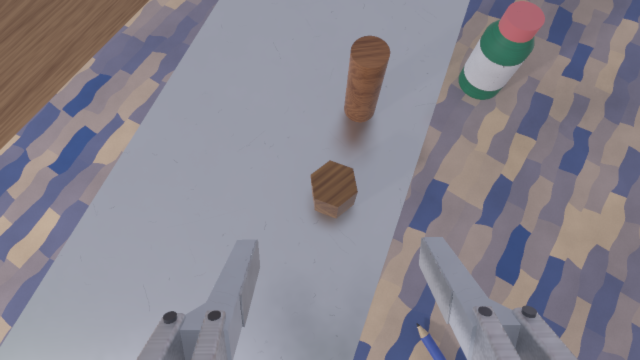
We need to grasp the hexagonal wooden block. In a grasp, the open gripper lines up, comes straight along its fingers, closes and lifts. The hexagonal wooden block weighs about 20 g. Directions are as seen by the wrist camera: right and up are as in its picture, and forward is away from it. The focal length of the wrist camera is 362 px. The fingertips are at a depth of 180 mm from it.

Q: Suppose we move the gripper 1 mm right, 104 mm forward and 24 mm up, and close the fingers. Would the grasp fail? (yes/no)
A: no

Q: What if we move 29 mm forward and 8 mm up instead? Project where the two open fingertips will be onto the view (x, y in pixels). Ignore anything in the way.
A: (267, 228) and (405, 226)

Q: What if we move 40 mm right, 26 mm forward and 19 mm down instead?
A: (337, 277) and (478, 275)

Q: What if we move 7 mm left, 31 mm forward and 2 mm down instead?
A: (255, 246) and (393, 244)

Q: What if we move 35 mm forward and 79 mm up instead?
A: (269, 109) and (403, 107)
